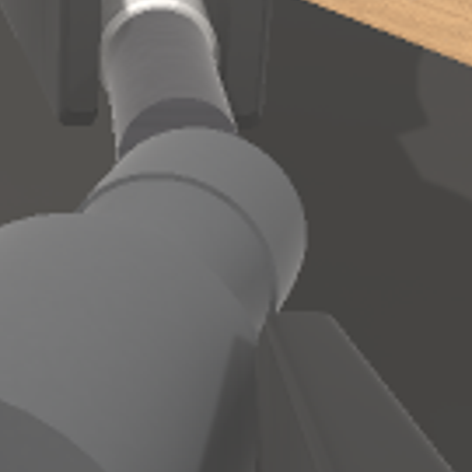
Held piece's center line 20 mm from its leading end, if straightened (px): (226, 333)
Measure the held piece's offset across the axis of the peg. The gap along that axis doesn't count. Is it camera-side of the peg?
Yes.
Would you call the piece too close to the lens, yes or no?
Yes
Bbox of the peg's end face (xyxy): [118, 97, 241, 213]
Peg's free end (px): (179, 156)
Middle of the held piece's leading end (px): (201, 228)
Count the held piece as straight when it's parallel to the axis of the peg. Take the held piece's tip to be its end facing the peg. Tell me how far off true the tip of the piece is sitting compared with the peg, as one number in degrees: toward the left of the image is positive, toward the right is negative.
-18.2°
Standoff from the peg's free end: 23 mm
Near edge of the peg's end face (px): (166, 99)
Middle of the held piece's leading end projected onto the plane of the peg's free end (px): (180, 137)
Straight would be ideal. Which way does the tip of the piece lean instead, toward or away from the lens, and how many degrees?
Away from the lens, 5.7°
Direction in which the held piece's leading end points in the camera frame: [0.35, -0.39, 0.85]
